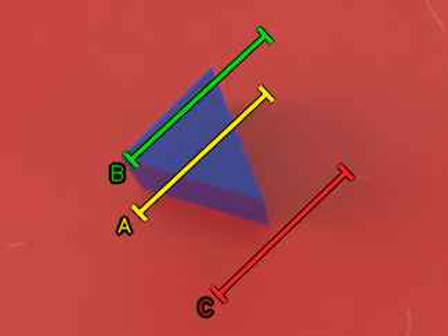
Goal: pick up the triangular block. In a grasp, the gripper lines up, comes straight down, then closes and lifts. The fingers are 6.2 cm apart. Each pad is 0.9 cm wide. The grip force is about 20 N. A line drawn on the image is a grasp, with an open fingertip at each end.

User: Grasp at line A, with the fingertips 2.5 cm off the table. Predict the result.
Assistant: It's held firmly, and lifts cleanly.
